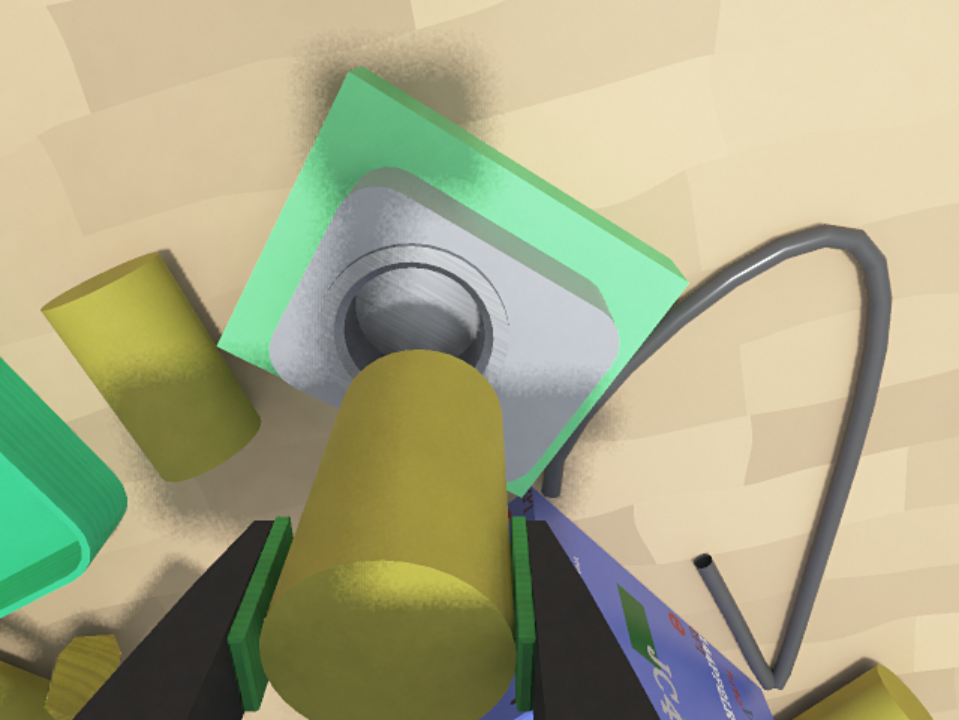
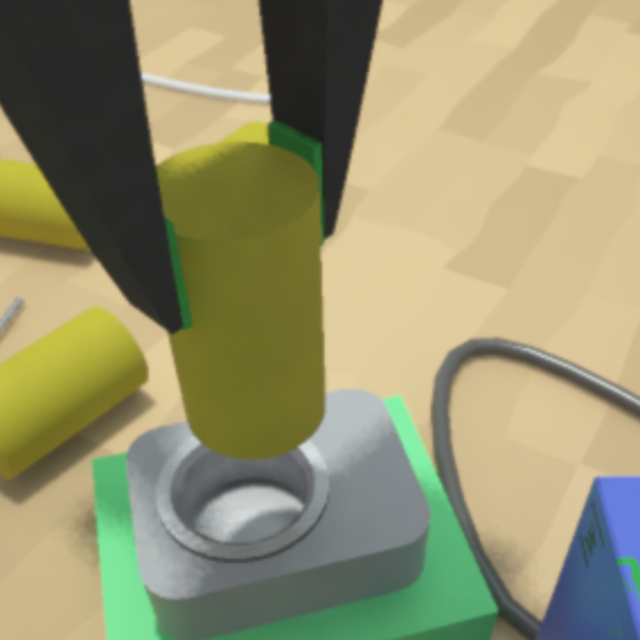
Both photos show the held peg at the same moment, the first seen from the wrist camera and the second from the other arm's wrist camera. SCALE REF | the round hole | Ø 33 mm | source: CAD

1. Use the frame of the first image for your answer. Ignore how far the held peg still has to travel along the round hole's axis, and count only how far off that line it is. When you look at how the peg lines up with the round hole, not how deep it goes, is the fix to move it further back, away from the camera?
No

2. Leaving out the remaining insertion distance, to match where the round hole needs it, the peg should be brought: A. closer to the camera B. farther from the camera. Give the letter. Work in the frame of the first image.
A
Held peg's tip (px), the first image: (421, 422)
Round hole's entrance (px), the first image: (413, 338)
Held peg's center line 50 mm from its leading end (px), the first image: (393, 621)
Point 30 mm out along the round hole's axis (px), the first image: (400, 403)
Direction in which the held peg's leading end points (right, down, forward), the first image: [0.00, -0.44, 0.90]
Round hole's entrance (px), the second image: (242, 484)
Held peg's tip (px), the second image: (256, 405)
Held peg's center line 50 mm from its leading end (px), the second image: (232, 217)
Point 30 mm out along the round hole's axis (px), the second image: (229, 403)
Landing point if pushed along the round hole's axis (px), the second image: (266, 485)
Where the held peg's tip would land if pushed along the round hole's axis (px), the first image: (431, 356)
